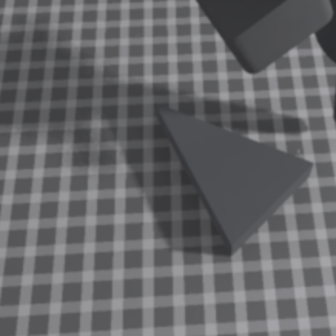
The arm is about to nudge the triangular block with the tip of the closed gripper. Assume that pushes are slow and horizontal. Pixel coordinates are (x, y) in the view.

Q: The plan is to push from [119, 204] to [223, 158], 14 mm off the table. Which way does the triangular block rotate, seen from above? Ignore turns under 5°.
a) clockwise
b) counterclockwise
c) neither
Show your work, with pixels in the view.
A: In the view, it goes mostly right.
The center of mass is at [231, 174].
The push's line passes above the center of mass.
Pushing right, above the center of mass, turns it clockwise.
Answer: a
